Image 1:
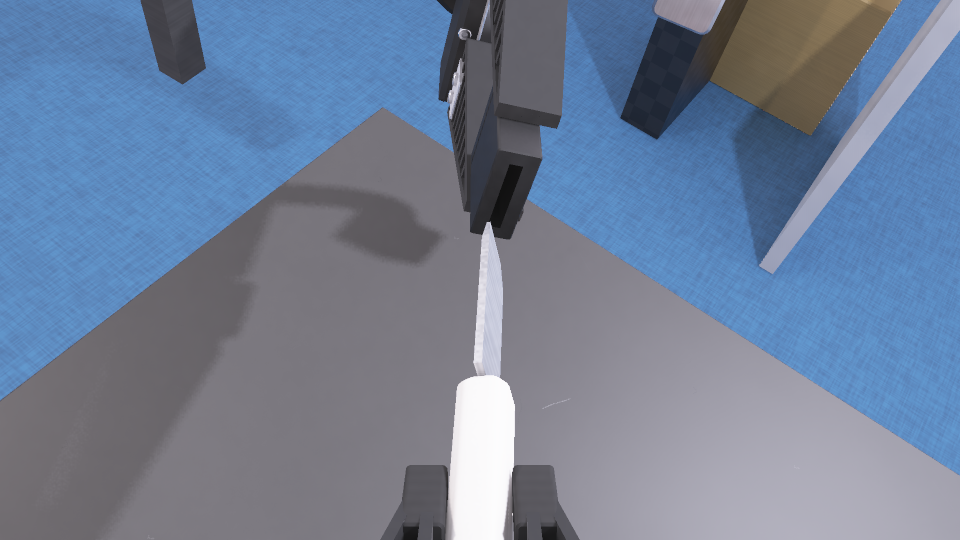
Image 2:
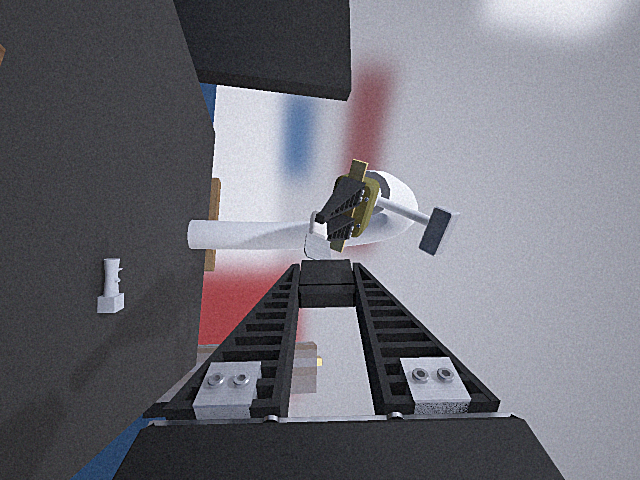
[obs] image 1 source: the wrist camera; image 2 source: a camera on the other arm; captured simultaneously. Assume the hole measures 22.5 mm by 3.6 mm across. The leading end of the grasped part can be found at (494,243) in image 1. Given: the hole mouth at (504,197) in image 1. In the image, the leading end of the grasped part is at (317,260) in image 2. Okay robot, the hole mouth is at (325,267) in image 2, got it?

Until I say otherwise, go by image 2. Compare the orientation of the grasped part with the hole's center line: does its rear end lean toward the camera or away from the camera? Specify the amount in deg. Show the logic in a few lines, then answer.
Leading end at (317,260)
50 mm back along its center line: (317,236)
If it were straight, that would be at (318,233)
The difference has a component of 2.6 px away from the camera
At about 1.1 px/mm, that's 2.6 / 1.1 = 2.4 mm
Its rear end leans asin(2.4 / 50) = 3° that way, so its leading end points toward the camera
So: 3 degrees away
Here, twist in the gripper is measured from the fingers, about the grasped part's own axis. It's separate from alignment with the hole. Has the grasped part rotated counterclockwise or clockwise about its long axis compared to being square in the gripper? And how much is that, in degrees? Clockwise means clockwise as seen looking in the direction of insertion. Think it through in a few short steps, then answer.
Across its leading end, its midline runs from (307,256) to (328,265)
Square in the fingers, that would run from (306,258) to (328,263)
So it's rolled about 11° counterclockwise
So: 11 degrees counterclockwise
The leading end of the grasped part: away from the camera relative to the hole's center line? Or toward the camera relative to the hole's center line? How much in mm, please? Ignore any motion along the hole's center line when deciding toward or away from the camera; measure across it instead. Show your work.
Image 2: leading end at (317,260), hole at (325,267)
Image 1: leading end at (494,243), hole at (504,197)
Let g be the gap along the axis, d the offset away from image 2's camera, and s the offset to the right in image 2
s ≈ -5.3 mm
In image 2 it looks 4.8 mm out along the axis: 0.48 g - 0.88 d - 0.03 s = 4.8
In image 1 it looks 11.9 mm out along the axis: 0.66 g - 0.22 d - 0.72 s = 11.9
Solving: g = 12.8 mm, d = 1.7 mm
So: 1.7 mm away
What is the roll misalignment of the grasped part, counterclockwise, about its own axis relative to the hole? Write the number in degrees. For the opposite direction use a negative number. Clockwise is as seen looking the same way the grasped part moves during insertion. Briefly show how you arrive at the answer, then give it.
Across its leading end, its midline runs from (307,256) to (328,265)
Matched to the hole, that would run from (306,261) to (329,260)
So it's rolled about 25° counterclockwise
So: 25
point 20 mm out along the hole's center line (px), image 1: (506,250)
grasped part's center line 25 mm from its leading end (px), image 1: (490,317)
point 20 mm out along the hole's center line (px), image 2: (325,253)
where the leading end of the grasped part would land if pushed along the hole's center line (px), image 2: (317,270)
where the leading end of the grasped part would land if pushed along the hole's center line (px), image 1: (493,210)
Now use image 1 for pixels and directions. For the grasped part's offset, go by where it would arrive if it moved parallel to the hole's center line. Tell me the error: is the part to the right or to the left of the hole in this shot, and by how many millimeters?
To the left, 3.1 millimeters
